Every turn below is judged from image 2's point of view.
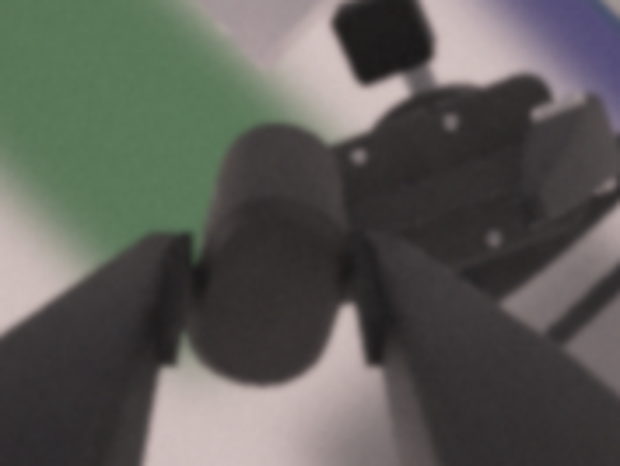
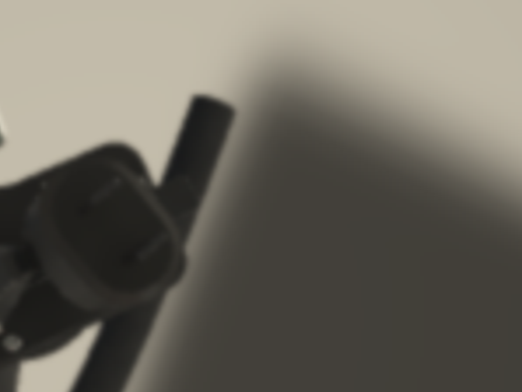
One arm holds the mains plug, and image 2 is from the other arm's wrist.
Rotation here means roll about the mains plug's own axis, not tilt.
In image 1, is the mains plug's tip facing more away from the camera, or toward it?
Away
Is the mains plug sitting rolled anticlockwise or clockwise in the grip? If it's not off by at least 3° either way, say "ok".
Anticlockwise
